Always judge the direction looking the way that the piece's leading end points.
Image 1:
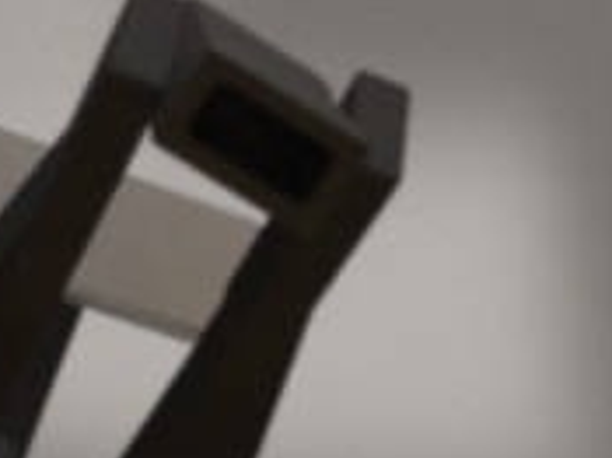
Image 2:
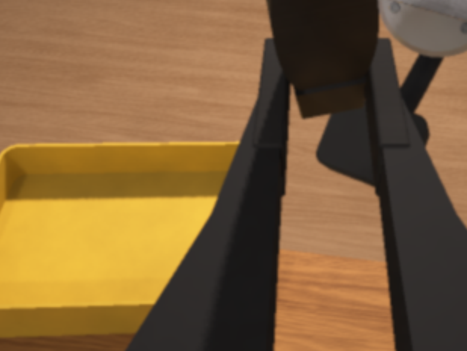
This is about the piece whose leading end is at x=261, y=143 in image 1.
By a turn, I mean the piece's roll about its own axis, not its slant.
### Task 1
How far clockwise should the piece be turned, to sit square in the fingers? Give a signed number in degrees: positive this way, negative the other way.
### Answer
11
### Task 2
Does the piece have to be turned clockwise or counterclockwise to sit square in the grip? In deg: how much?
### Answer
11 degrees clockwise
